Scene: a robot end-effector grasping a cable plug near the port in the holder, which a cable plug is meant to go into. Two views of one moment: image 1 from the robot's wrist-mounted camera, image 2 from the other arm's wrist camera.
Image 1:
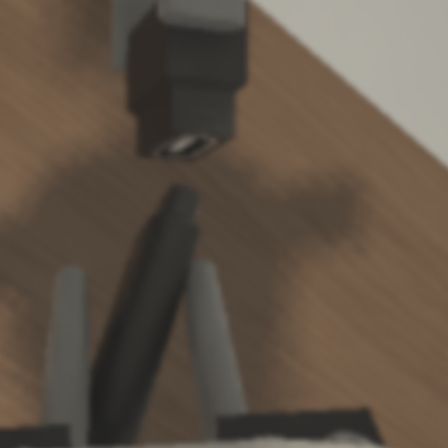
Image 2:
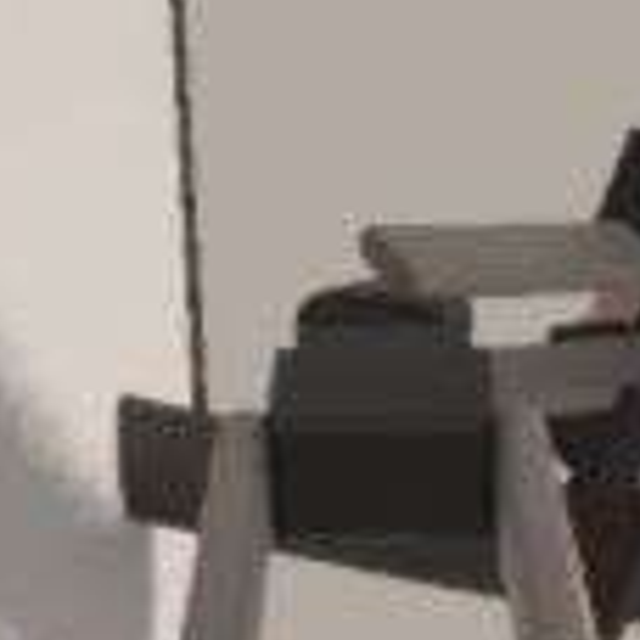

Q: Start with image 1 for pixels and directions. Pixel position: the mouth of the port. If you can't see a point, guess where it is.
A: (184, 147)
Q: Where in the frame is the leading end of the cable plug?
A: (178, 200)
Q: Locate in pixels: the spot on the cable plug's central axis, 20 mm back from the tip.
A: (142, 311)
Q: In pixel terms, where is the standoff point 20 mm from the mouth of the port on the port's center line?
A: (184, 268)
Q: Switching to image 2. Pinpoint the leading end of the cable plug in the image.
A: (361, 337)
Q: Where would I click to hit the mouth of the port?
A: (384, 370)
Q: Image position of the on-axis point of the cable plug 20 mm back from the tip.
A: (388, 324)
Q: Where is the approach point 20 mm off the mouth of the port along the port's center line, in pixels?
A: (386, 296)
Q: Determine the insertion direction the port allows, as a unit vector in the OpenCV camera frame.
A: [-0.01, 0.38, -0.93]
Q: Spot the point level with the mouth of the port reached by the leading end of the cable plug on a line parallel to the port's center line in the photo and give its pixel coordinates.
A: (359, 370)
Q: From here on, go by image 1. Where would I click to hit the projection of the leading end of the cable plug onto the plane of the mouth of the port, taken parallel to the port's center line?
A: (178, 151)
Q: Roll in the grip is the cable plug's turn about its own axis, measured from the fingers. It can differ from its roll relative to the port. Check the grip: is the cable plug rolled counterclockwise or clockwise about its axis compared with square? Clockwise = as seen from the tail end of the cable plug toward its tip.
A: clockwise
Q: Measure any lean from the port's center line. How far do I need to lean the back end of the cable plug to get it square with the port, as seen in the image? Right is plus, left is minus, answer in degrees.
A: 16°
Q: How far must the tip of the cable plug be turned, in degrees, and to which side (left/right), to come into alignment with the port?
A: 16 degrees, left
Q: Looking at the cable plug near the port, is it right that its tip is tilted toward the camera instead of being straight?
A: No
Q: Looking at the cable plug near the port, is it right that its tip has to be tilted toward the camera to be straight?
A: Yes
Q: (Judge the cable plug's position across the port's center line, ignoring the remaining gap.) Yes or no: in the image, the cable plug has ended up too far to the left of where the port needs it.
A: Yes
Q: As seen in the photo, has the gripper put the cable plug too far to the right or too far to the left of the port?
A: It has put it too far to the left.
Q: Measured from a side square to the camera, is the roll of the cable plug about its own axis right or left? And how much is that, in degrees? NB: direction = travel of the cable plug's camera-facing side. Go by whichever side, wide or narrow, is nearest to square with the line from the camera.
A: 8° right
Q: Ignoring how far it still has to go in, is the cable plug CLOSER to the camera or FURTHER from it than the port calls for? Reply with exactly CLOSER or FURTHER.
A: FURTHER
